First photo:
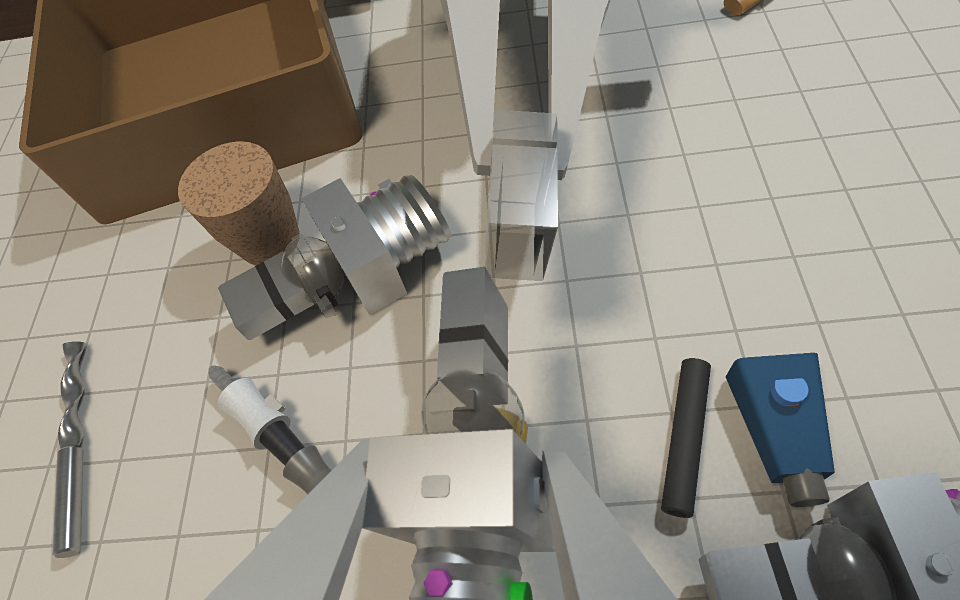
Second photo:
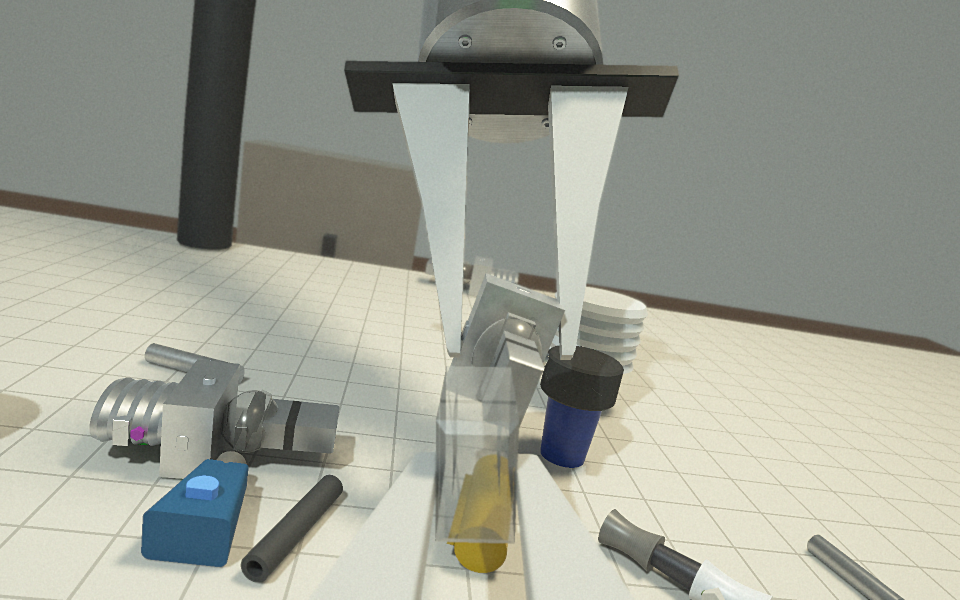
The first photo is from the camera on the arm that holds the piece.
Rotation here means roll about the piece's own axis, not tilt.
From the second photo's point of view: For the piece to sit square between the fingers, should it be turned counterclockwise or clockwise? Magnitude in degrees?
Counterclockwise, 19.4°
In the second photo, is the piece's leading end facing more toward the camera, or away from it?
Toward
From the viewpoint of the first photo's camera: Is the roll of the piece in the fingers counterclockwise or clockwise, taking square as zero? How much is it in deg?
Counterclockwise, 19.4°
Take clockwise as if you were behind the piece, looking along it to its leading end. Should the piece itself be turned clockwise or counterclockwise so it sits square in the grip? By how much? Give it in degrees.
Clockwise, 19.4°
